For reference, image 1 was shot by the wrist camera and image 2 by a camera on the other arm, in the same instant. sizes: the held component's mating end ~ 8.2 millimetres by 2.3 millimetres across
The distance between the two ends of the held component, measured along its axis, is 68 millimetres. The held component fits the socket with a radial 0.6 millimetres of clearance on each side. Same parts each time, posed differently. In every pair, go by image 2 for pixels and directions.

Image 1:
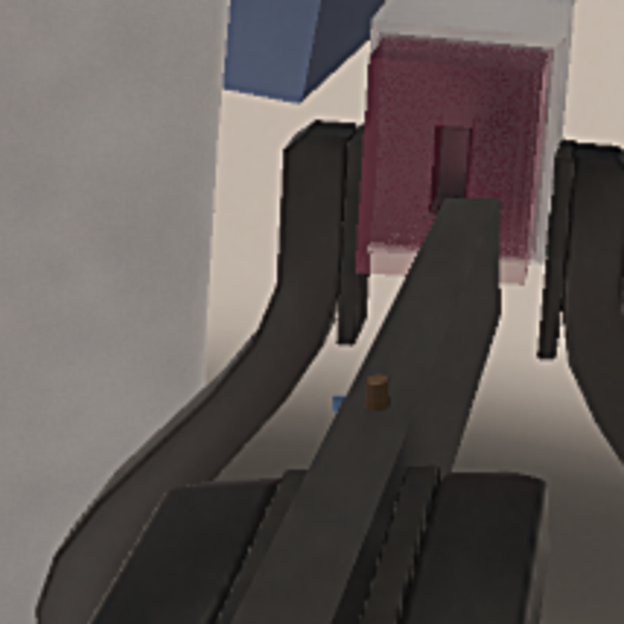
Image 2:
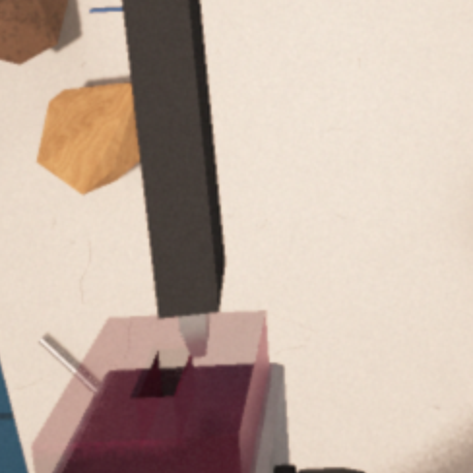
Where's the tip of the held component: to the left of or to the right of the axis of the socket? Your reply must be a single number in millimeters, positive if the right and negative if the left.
3.4

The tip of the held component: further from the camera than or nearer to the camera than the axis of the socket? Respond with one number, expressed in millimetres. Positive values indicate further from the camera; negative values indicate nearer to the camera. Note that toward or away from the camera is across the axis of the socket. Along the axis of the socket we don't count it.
-4.9

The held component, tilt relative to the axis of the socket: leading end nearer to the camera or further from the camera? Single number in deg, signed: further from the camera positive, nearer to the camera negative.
-2

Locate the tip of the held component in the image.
(200, 346)

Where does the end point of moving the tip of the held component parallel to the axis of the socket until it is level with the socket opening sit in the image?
(204, 388)

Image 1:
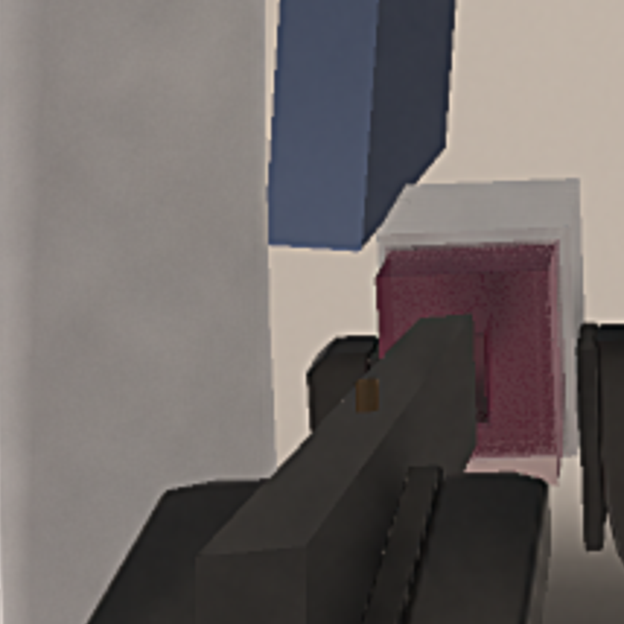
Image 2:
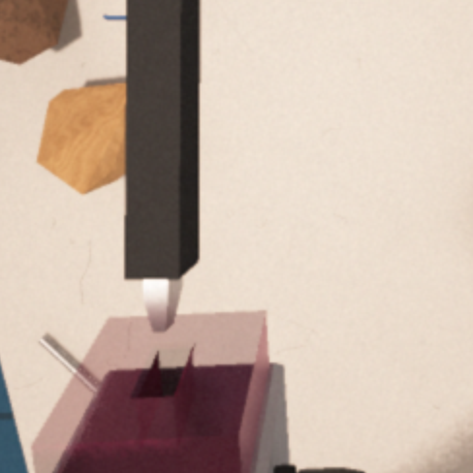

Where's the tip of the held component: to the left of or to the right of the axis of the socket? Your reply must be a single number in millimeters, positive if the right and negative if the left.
0.2

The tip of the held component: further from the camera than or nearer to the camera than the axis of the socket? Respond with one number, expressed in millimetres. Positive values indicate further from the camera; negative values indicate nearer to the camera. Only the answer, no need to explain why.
3.2

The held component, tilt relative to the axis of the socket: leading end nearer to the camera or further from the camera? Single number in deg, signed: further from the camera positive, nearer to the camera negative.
-14

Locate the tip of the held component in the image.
(163, 327)

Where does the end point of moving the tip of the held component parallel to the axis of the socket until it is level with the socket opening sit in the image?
(166, 352)

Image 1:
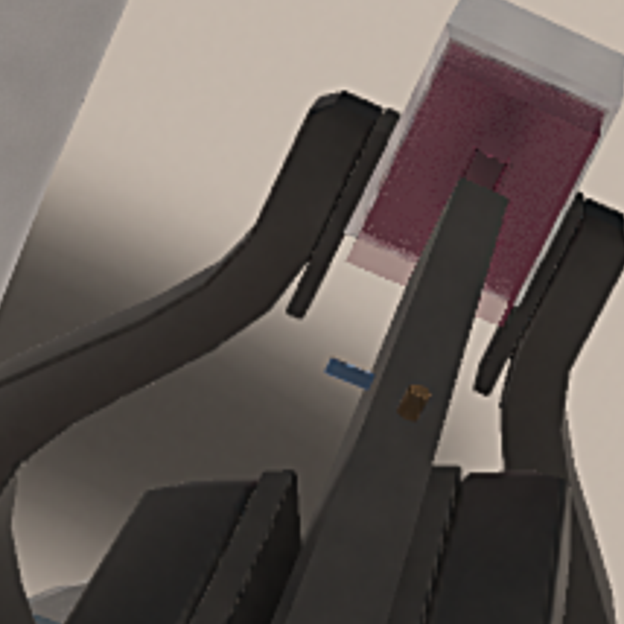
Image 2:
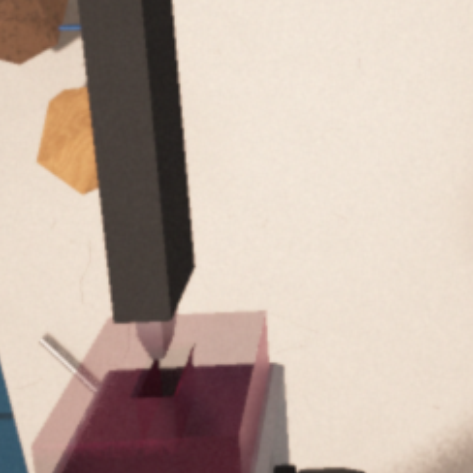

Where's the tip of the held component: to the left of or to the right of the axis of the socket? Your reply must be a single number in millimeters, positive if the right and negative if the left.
0.0

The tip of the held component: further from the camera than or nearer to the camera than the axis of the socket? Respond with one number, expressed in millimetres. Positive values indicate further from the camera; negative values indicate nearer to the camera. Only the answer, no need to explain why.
-0.4

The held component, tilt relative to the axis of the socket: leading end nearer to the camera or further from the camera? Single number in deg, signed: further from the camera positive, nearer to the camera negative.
0

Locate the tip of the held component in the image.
(162, 348)

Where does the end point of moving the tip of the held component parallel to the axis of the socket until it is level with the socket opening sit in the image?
(164, 370)

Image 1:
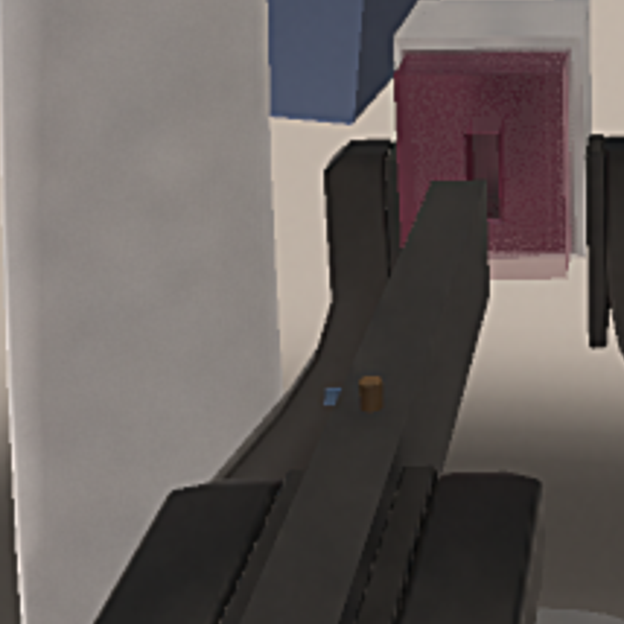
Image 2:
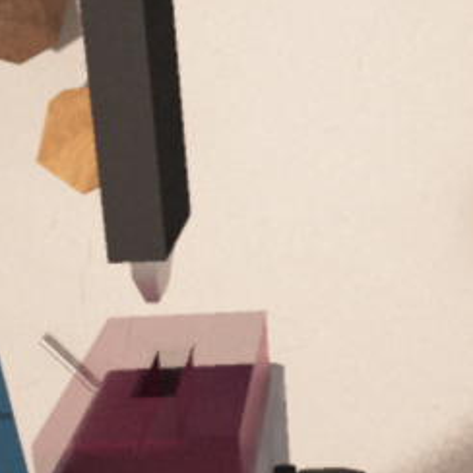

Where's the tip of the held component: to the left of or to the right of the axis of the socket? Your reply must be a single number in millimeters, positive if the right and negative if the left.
0.0

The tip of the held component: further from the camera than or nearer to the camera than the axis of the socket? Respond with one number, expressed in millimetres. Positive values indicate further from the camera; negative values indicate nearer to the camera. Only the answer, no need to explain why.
0.0

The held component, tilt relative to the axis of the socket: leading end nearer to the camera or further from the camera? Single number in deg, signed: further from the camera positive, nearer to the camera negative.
0

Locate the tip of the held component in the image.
(157, 293)

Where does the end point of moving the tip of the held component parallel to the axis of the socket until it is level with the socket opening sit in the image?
(165, 368)

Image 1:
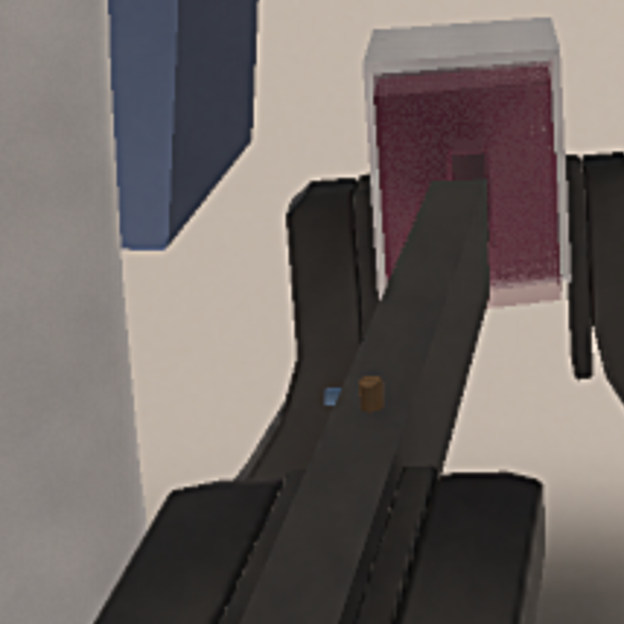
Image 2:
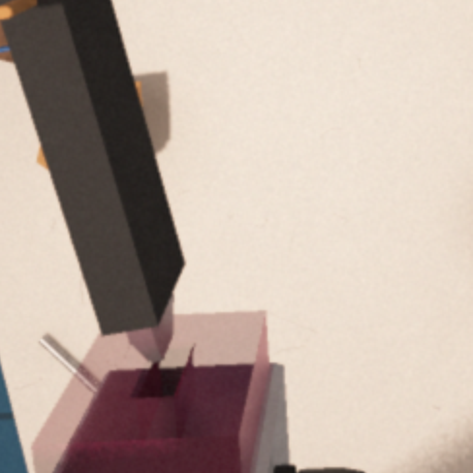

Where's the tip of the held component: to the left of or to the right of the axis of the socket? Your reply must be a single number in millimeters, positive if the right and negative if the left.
-0.1

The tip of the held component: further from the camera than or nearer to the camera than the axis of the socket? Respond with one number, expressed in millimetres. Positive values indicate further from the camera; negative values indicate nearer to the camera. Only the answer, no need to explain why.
-0.3

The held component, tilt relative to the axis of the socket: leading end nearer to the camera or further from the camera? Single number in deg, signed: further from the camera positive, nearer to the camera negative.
2

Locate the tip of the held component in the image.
(162, 348)

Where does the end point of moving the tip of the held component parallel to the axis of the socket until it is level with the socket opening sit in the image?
(164, 370)
